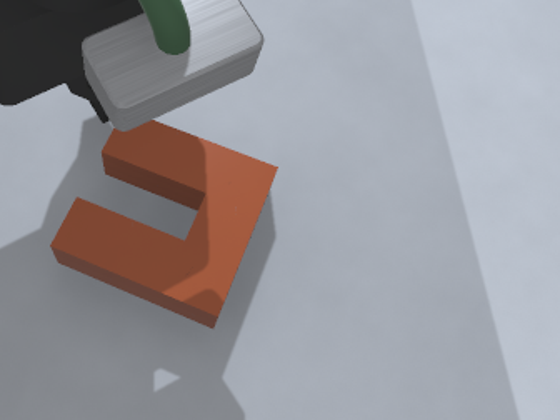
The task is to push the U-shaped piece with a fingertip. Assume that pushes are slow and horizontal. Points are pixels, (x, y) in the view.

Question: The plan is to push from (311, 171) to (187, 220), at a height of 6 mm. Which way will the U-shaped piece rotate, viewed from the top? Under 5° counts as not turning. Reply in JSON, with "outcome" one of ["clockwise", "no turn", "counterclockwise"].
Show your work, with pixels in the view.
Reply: In the view, it goes mostly left.
The center of mass is at (174, 218). Projected to the push's height, it's at (174, 223).
The push's line passes through the center of mass.
Pushing left, through the center of mass, slides it with almost no turn.
Answer: {"outcome": "no turn"}
